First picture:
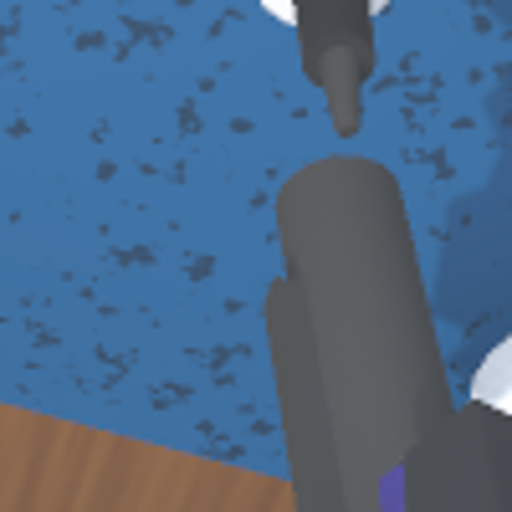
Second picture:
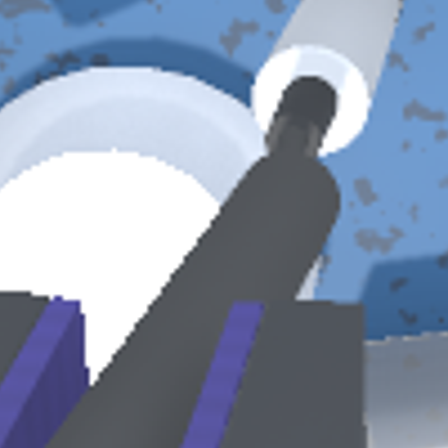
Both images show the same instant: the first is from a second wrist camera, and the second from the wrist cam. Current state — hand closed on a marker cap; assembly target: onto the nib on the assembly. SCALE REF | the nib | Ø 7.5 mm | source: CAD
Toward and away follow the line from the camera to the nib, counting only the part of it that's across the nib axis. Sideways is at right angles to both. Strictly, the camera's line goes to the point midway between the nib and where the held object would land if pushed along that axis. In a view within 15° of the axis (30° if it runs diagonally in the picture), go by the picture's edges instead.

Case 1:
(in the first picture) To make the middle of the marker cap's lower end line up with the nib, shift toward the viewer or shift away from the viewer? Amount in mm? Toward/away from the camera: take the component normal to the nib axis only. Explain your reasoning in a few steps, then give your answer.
The first picture: leading end at (337, 201), nib at (347, 128)
The second picture: leading end at (290, 197), nib at (280, 170)
Let g be the gap along the axis, d the offset away from the first picture's camera, and s the offset to the right in the first picture
s ≈ -1.6 mm
In the first picture it looks 6.0 mm out along the axis: 0.7 g + 0.71 d + 0.01 s = 6.0
In the second picture it looks 2.2 mm out along the axis: 0.44 g - 0.8 d - 0.41 s = 2.2
Solving: g = 6.8 mm, d = 1.8 mm
So: 1.8 mm toward
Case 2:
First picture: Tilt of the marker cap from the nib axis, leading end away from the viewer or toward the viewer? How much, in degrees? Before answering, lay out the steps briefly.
If it were straight, the marker cap would be seen about 47° from end-on
It's seen about 45° from end-on
Its tail end leans 47 - 45 = 2° toward the viewer, so its leading end points away from the viewer
So: 2° away
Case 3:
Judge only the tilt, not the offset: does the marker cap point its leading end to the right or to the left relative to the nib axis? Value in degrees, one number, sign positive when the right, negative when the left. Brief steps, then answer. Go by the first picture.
Leading end at (337, 201)
20 mm back along its center line: (375, 381)
If it were straight, that would be at (359, 390)
The difference has a component of 17.1 px to the right
At about 12.69 px/mm, that's 17.1 / 12.69 = 1.3 mm
Its tail end leans asin(1.3 / 20) = 4° that way, so its leading end points to the left
So: -4
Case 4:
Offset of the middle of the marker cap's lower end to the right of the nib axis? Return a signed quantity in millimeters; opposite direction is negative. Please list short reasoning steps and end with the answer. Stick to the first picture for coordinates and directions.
Leading end at (337, 201), nib at (347, 128)
Gap along the axis ≈ 6.7 mm
Pushed straight on, it lands at (331, 145)
Its miss has a component of 17.9 px to the left
Scale that way ≈ 11.37 px/mm
Offset = 17.9 / 11.37 = 1.6 mm
So: -1.6
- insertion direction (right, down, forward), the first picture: [-0.11, -0.85, 0.51]
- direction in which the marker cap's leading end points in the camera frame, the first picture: [-0.17, -0.82, 0.55]
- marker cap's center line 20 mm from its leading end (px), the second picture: (234, 288)
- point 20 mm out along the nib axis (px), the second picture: (241, 257)
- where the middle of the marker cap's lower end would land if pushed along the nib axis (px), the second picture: (301, 171)
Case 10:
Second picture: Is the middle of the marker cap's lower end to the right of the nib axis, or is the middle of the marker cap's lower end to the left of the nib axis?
right
